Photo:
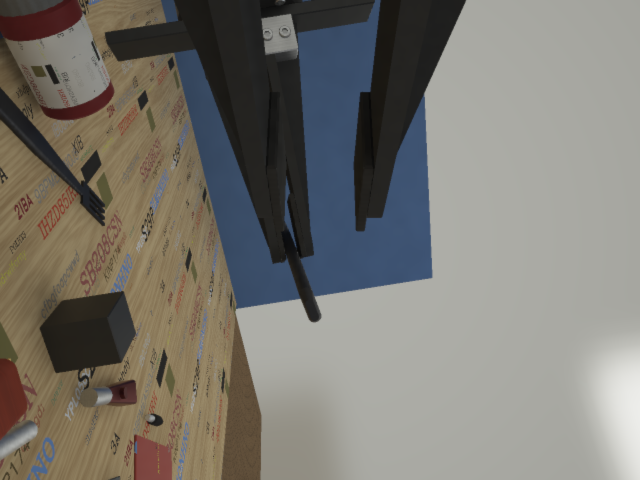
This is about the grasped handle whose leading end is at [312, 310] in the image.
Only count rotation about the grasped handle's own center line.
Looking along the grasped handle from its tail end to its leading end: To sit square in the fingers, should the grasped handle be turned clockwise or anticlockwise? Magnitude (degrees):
Anticlockwise, 10.3 degrees
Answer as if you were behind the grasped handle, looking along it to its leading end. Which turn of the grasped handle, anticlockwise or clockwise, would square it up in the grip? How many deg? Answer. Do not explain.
Anticlockwise, 10.3 degrees
